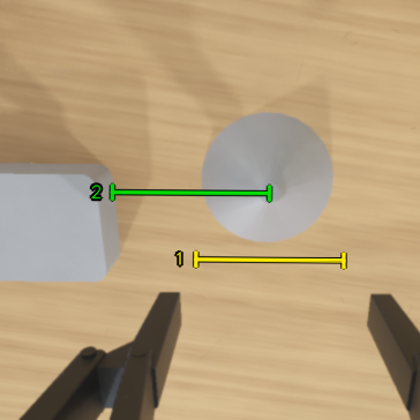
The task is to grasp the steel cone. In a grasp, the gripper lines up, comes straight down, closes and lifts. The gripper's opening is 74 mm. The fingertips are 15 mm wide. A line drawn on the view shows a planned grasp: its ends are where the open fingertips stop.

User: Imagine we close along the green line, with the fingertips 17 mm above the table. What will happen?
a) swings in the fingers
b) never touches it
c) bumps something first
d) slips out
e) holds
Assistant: c
